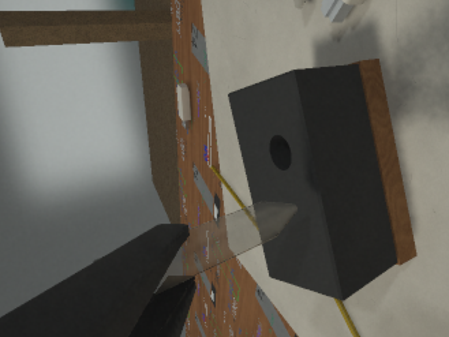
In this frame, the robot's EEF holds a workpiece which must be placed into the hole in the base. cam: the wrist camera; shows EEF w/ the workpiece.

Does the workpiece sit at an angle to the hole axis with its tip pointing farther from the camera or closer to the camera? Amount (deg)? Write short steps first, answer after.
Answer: Tip at [294, 208]
30 mm back along its center line: [218, 240]
If it were straight, that would be at [217, 239]
The difference has a component of 0.2 px closer to the camera
At about 1.32 px/mm, that's 0.2 / 1.32 = 0.2 mm
Its tail end leans asin(0.2 / 30) = 0° that way
Final answer: 0°
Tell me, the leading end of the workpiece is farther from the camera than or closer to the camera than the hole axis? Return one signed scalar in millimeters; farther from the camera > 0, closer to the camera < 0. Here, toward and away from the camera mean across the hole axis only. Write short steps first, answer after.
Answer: Tip at [294, 208], hole at [280, 152]
Gap along the axis ≈ 10.7 mm
Pushed straight in, it lands at [316, 199]
Its miss has a component of 20.3 px closer to the camera
Scale that way ≈ 1.47 px/mm
Offset = 20.3 / 1.47 = 13.8 mm
Final answer: -13.8
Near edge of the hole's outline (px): [290, 148]
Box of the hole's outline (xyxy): [269, 134, 291, 170]
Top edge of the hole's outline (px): [274, 135]
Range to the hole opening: 15.8 cm
